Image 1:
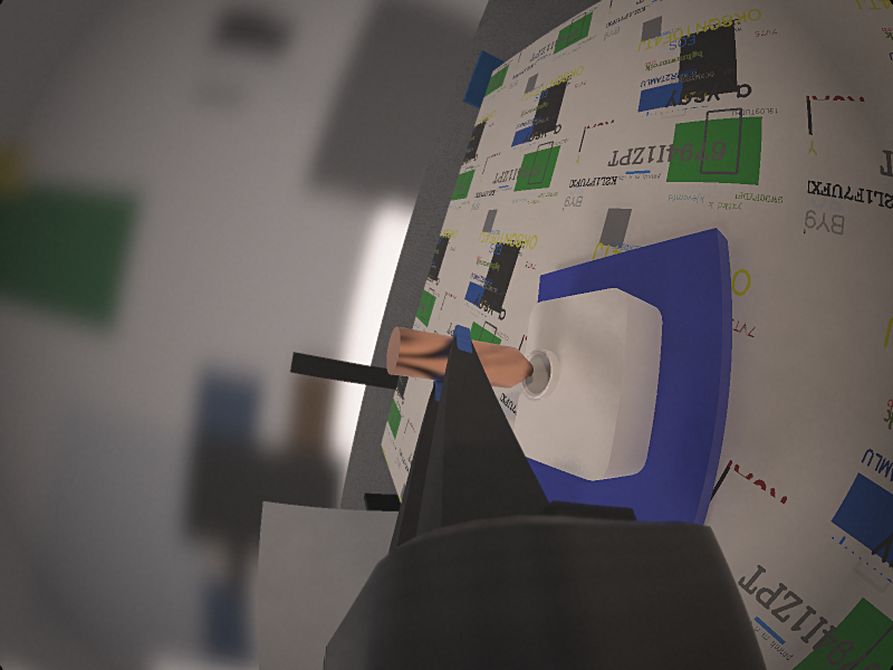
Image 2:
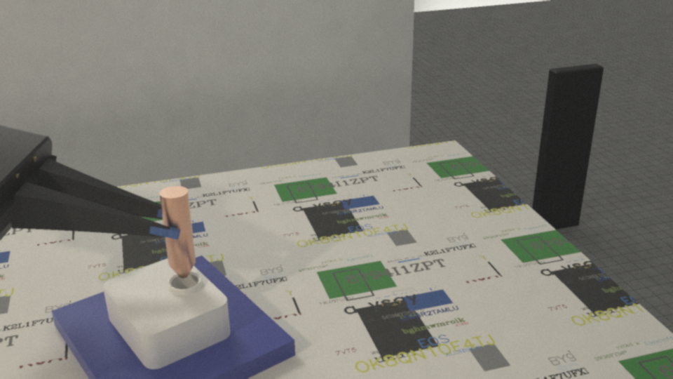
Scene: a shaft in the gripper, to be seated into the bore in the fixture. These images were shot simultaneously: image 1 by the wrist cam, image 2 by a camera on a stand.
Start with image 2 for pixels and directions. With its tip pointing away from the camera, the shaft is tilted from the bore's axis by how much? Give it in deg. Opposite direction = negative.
-2
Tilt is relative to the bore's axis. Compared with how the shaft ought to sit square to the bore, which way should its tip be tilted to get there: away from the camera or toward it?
Away from the camera
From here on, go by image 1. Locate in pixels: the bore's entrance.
[535, 373]
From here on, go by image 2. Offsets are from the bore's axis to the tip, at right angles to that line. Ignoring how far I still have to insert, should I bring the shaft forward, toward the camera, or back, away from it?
I should bring it back.
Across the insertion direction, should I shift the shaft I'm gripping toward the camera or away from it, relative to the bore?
I should shift it away from the camera.
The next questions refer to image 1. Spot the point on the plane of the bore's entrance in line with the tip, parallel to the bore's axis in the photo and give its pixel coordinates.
[536, 371]
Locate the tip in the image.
[529, 370]
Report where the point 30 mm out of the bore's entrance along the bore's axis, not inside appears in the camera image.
[491, 365]
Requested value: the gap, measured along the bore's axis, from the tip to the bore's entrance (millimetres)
5
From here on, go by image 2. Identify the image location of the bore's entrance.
[184, 280]
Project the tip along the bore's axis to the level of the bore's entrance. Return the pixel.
[184, 281]
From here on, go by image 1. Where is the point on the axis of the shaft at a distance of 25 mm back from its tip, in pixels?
[491, 364]
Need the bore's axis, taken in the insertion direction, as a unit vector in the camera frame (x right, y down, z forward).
[0.90, 0.19, 0.40]
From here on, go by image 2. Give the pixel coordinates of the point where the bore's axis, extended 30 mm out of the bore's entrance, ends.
[180, 249]
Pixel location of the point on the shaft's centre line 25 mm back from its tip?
[180, 249]
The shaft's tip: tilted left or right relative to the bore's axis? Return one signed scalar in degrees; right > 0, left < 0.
-1
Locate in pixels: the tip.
[183, 275]
